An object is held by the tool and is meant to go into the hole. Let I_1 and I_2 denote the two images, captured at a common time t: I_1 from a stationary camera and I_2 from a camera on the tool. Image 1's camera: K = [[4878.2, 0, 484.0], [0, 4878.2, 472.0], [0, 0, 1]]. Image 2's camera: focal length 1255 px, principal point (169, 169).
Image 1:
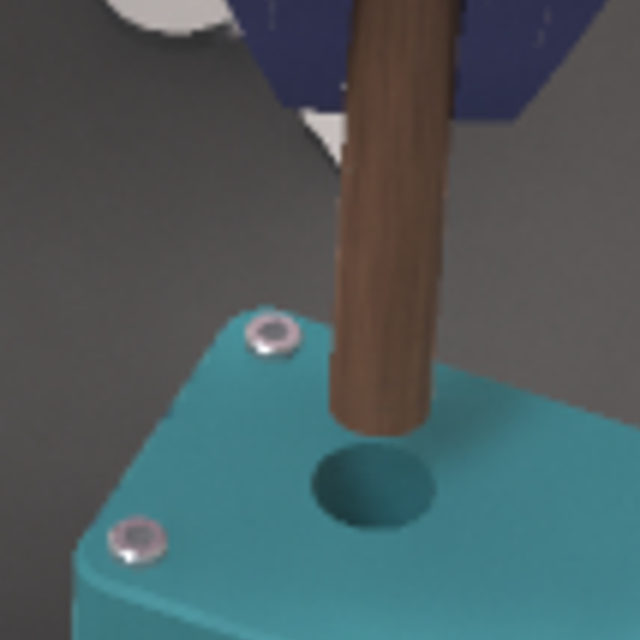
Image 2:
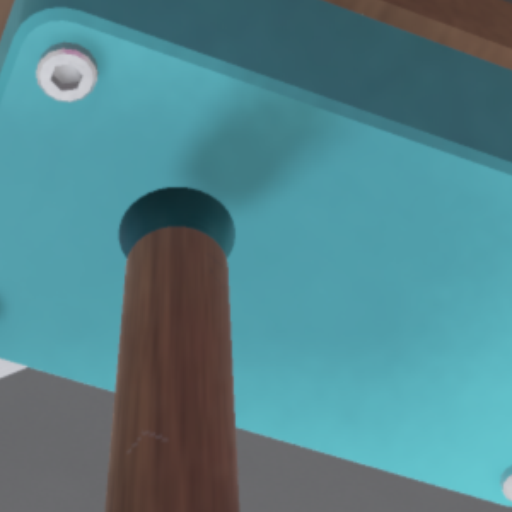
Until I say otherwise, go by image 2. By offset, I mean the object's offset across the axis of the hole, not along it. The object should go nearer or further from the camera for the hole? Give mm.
Further, 2 mm.
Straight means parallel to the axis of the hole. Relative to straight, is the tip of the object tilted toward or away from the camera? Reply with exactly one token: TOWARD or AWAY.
AWAY
